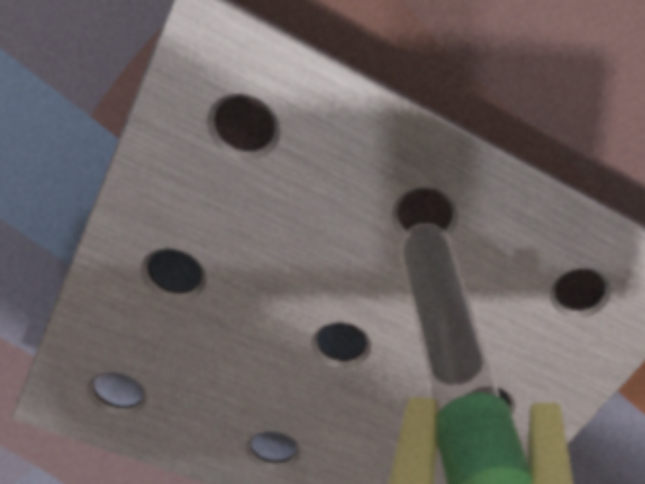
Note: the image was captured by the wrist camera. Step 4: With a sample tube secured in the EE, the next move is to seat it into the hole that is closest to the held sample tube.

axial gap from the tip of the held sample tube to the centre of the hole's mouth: 10.2 mm

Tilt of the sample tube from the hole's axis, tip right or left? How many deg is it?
9 degrees left

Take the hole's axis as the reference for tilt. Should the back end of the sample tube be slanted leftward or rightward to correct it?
It should be slanted leftward.
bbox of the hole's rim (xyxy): [397, 192, 452, 240]
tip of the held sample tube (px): (424,243)
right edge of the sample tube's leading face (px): (447,242)

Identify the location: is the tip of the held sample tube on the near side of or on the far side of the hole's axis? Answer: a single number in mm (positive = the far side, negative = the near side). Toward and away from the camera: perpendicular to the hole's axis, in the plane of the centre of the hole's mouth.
-1.1

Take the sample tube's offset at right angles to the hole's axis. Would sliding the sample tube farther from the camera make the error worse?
No
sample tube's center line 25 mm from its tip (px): (450,338)

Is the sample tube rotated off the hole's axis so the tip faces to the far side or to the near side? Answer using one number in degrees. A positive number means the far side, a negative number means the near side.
-1

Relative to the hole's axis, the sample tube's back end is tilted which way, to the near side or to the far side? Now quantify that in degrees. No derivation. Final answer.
1 degree to the far side
